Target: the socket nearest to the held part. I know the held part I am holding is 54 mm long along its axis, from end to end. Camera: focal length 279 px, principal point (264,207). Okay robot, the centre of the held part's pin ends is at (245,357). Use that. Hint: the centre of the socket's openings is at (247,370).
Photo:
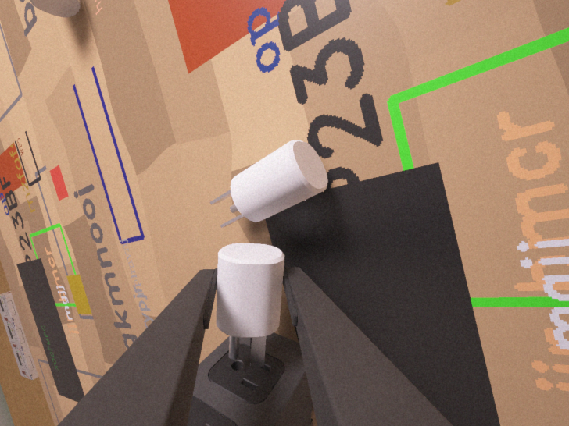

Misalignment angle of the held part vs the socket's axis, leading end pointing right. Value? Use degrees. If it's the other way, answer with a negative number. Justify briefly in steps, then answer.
Leading end at (245,357)
50 mm back along its center line: (251,258)
If it were straight, that would be at (247,260)
The difference has a component of 4.4 px right
At about 2.25 px/mm, that's 4.4 / 2.25 = 2.0 mm
Its back end leans asin(2.0 / 50) = 2° that way, so its leading end points left
Answer: -2
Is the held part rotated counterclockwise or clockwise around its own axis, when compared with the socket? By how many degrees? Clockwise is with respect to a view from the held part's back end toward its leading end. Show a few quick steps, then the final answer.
Across its leading end, its midline runs from (228,356) to (262,357)
Matched to the socket, that would run from (232,350) to (260,364)
So it's rolled about 34° counterclockwise
Answer: counterclockwise, 34°
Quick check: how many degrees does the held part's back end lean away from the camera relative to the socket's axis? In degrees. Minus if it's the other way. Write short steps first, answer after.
Leading end at (245,357)
50 mm back along its center line: (251,258)
If it were straight, that would be at (247,260)
The difference has a component of 2.3 px away from the camera
At about 0.93 px/mm, that's 2.3 / 0.93 = 2.5 mm
Its back end leans asin(2.5 / 50) = 3° that way, so its leading end points towards the camera
Answer: 3
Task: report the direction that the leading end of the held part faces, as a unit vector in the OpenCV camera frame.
[-0.06, 0.98, 0.18]
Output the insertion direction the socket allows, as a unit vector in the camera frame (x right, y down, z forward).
[-0.03, 0.97, 0.23]
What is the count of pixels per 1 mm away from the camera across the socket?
1.6
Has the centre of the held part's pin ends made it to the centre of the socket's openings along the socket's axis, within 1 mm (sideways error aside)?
no
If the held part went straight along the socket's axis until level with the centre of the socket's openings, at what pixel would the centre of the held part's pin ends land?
(245,369)
